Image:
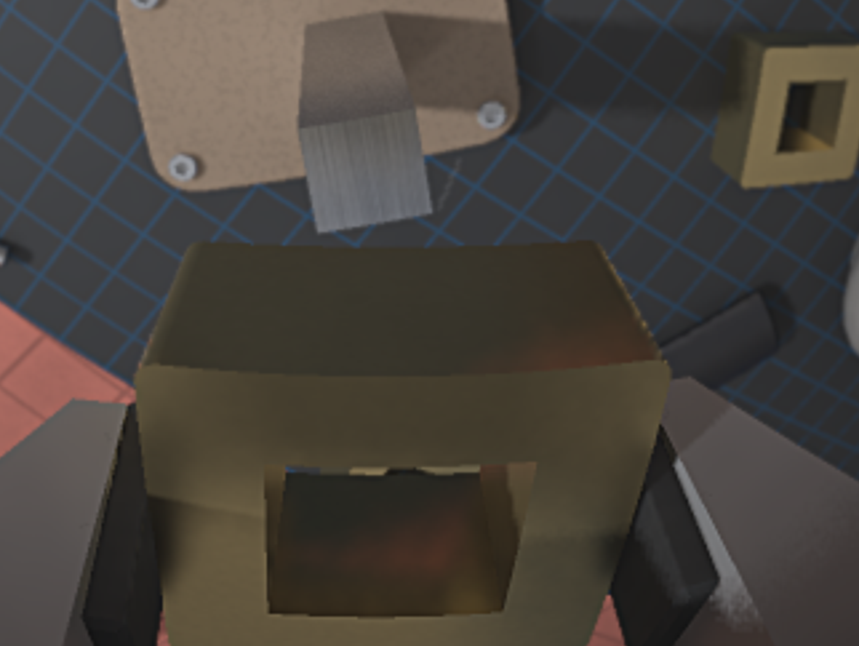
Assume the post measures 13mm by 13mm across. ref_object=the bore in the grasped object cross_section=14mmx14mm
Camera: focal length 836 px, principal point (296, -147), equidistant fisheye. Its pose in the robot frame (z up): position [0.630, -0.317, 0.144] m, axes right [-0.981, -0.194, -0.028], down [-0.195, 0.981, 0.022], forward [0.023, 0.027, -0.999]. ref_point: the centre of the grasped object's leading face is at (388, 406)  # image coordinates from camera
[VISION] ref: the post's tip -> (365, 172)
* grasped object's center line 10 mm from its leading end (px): (392, 504)
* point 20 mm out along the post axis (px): (377, 259)
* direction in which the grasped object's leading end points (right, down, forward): [0.07, -0.03, 1.00]
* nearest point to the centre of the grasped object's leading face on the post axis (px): (393, 384)
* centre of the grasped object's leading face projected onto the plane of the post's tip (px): (362, 188)
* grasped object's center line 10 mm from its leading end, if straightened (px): (398, 503)
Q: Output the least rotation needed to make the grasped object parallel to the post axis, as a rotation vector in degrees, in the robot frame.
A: [1, -2, 0]
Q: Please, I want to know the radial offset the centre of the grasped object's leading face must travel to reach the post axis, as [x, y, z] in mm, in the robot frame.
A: [0.1, -2.0, 0.0]
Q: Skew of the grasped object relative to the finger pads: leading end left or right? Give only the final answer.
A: right
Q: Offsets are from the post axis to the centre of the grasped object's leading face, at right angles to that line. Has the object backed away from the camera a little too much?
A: Yes
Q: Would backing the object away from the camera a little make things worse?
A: Yes
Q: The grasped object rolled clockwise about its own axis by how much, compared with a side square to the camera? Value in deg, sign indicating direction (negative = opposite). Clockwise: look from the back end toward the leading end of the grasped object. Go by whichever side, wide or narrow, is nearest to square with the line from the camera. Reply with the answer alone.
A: 5
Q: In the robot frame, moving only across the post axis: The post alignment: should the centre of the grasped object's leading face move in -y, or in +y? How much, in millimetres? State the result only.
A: 2.0 mm -y
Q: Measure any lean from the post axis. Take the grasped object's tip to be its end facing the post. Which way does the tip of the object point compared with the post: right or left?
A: Right
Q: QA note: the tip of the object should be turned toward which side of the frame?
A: Left
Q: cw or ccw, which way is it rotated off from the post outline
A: cw
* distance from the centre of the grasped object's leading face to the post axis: 2.0 mm
